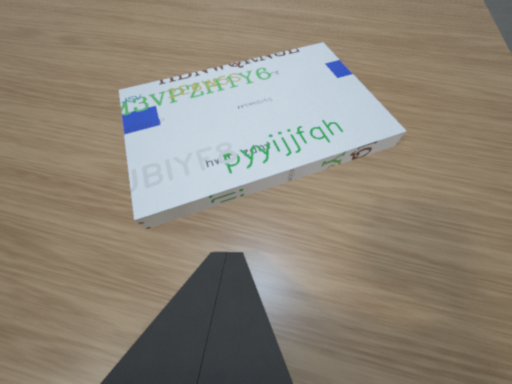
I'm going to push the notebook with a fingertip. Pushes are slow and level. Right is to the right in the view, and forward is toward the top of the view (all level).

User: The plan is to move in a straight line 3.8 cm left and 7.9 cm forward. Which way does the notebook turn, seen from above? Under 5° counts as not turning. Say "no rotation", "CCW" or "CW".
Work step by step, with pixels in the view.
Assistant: The push goes from (227, 255) to (171, 118).
In the view, it goes mostly up.
The center of mass is at (252, 117).
The push's line passes left of the center of mass.
Pushing up, left of the center of mass, turns it clockwise.
Answer: CW
